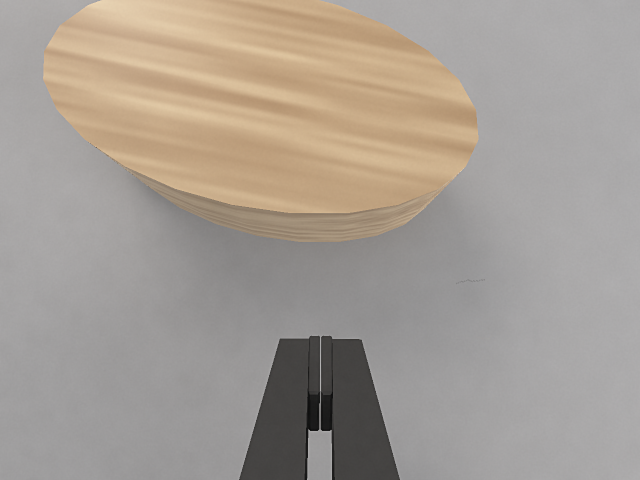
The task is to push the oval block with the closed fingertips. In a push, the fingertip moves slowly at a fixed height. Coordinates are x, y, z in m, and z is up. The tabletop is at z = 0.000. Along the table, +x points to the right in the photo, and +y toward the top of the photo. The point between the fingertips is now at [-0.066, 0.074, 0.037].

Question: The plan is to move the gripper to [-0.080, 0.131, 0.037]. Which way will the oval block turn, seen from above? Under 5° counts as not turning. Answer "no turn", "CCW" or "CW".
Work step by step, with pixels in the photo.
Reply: The push goes from [320, 354] to [262, 111].
In the photo, it goes mostly up.
The center of mass is at [268, 130]. Projected to the push's height, it's at [262, 109].
The push's line passes through the center of mass.
Pushing up, through the center of mass, slides it with almost no turn.
Answer: no turn

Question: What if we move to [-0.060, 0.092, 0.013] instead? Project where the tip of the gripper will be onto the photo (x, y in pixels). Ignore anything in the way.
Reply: [345, 279]

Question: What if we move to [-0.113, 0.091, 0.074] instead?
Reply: [19, 259]

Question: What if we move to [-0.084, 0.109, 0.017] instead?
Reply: [255, 215]

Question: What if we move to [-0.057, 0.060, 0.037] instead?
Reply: [361, 420]

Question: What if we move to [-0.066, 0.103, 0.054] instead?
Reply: [320, 211]

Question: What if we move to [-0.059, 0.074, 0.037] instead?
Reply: [352, 354]
